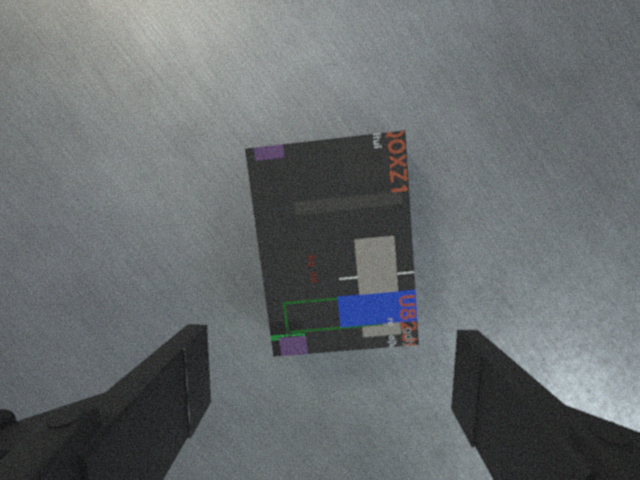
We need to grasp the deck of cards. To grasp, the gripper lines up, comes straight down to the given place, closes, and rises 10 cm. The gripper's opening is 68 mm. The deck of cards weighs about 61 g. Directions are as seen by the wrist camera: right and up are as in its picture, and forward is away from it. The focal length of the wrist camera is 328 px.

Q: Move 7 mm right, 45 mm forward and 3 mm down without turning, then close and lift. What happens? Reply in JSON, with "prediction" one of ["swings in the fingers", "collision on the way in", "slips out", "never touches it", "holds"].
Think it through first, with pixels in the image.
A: Open fingertips: (262, 329) and (426, 333)
Their height above the table: 9 mm
Way in: clear.
The fingers overlap it by 8 mm from their tips.
Width at the pads: 59 mm
Once gripped, the pads press on it head-on.
Weight: about 61 g
Center of mass: (335, 246), 34 mm horizontally from the middle of where it's gripped
The pads can hold that.
Answer: {"prediction": "holds"}

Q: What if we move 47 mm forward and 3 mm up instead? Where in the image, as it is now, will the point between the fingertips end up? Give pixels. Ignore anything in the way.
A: (326, 316)
